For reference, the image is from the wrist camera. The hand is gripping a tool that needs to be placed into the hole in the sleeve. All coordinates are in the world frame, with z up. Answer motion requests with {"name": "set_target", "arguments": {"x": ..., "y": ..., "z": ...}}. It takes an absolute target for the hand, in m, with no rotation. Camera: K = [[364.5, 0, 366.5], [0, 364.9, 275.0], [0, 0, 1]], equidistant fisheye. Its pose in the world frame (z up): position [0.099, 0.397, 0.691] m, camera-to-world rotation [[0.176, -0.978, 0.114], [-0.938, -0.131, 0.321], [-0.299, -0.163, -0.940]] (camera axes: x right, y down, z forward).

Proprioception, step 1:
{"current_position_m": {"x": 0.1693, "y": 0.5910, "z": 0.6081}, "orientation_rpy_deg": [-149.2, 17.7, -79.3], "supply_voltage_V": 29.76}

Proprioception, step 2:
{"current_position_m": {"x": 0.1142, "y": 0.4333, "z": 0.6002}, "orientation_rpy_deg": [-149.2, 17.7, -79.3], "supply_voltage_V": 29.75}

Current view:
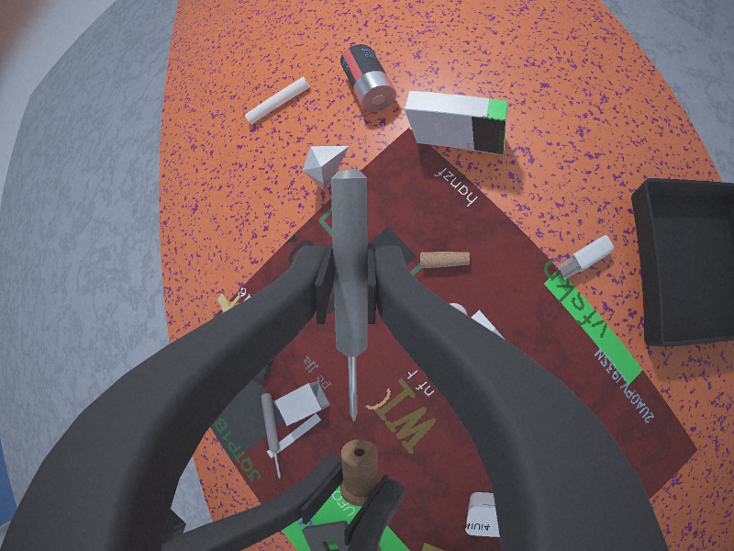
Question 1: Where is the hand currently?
{"x": 0.1142, "y": 0.4333, "z": 0.6002}
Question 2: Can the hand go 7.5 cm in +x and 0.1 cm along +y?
{"name": "set_target", "arguments": {"x": 0.1892, "y": 0.4343, "z": 0.6002}}
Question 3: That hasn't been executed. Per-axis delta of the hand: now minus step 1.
{"x": -0.0551, "y": -0.1577, "z": -0.0079}
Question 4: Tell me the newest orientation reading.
[-149.2, 17.7, -79.3]
